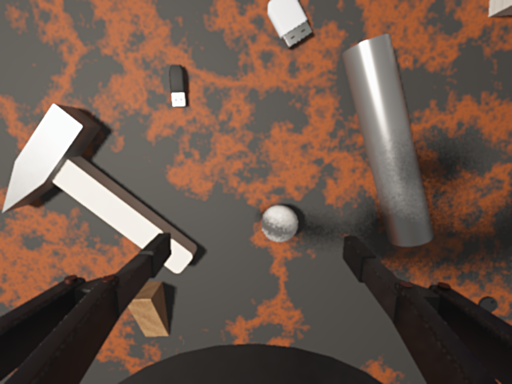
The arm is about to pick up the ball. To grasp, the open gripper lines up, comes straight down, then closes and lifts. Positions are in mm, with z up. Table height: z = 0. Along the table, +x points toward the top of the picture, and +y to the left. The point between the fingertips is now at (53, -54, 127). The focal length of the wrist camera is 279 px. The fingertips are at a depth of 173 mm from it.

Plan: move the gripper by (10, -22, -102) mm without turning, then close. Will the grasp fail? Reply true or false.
true
